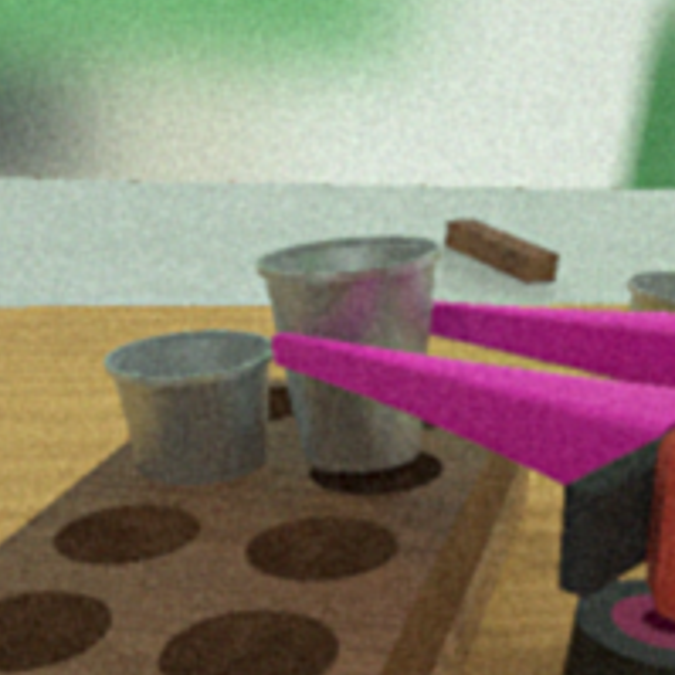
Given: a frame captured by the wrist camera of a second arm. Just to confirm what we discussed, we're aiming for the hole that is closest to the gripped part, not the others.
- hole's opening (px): (375, 469)
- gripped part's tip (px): (361, 451)
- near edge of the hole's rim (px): (377, 495)
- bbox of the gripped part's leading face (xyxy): [304, 433, 419, 472]
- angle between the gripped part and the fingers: 92°
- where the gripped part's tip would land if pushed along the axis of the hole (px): (362, 468)
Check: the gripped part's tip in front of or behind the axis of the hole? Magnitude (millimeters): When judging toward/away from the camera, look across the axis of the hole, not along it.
Hard to tell from this view: somewhere between 7.0 mm in front and 3.0 mm behind. A closer look or another angle would help.
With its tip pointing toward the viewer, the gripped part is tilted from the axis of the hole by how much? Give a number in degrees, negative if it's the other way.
+1
